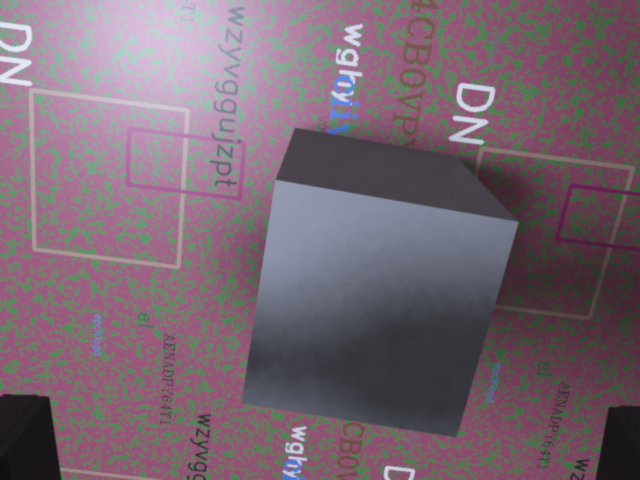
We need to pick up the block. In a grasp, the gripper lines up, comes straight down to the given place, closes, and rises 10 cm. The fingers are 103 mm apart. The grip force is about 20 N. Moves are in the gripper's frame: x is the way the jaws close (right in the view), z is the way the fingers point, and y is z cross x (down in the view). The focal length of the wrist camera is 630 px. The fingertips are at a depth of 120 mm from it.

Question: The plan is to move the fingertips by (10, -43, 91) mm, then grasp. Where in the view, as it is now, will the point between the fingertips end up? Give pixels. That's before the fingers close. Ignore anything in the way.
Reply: (364, 139)

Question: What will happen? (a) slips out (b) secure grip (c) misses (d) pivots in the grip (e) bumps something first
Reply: a
